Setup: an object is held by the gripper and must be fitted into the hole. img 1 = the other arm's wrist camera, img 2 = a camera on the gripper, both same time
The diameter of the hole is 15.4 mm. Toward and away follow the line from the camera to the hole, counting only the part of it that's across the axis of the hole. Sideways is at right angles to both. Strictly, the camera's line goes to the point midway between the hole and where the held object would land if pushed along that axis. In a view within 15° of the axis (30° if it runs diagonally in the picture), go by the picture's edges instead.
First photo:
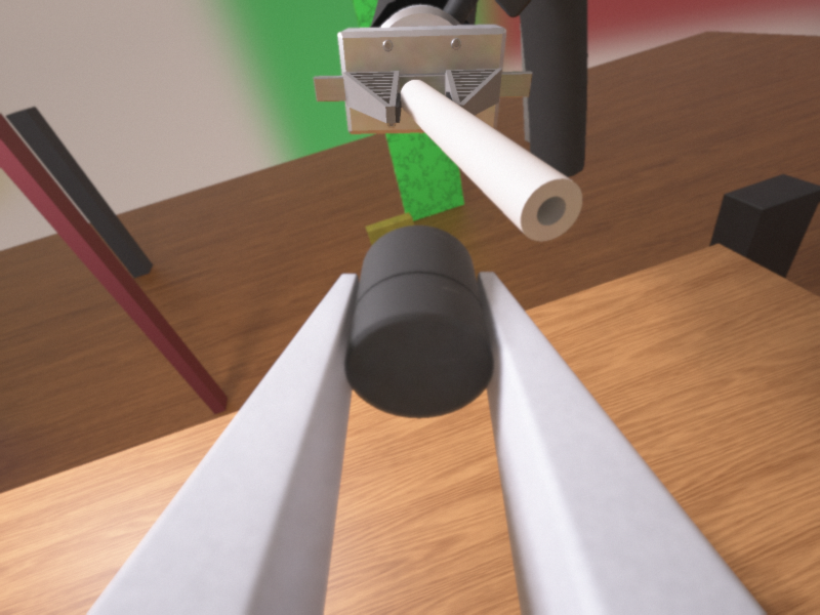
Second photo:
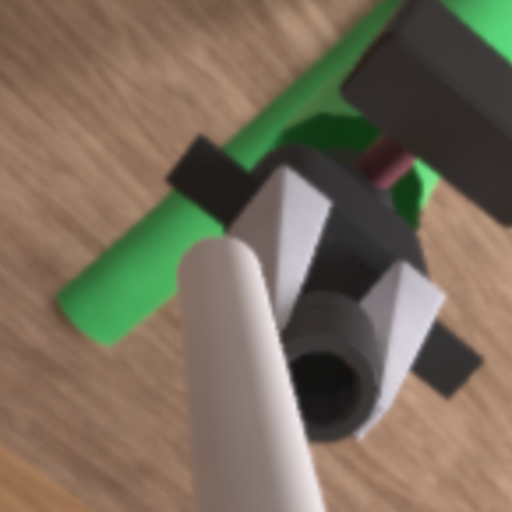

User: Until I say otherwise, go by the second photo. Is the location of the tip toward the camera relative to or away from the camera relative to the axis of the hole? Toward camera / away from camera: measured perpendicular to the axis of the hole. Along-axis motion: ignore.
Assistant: Toward

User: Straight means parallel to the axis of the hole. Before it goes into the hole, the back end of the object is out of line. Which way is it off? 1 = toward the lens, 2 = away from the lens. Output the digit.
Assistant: 2

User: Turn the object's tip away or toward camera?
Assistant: away

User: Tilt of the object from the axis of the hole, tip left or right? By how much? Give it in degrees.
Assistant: Left, 13 degrees

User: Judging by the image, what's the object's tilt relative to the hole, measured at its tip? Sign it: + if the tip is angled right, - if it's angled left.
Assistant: -13°

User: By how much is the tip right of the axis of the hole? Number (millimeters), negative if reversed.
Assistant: -23

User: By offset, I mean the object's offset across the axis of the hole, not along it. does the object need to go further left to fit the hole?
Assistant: no
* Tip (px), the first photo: [551, 211]
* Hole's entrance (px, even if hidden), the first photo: [417, 275]
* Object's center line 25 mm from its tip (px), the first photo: [504, 172]
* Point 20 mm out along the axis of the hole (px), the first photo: [417, 232]
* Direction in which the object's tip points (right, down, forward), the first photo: [0.23, 0.60, -0.77]
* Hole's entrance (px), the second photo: [317, 390]
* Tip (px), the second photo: [218, 274]
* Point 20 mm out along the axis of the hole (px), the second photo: [313, 432]
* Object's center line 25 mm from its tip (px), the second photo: [229, 338]
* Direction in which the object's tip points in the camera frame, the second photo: [-0.19, -0.48, 0.86]
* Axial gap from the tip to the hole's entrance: 10 mm
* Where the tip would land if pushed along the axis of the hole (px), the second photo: [226, 260]
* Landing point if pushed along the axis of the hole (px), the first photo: [565, 232]
